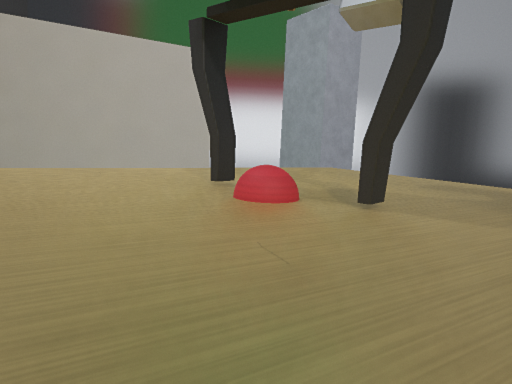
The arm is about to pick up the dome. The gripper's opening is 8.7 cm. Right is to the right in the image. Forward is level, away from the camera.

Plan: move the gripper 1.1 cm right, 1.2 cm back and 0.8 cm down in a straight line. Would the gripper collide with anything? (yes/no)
yes
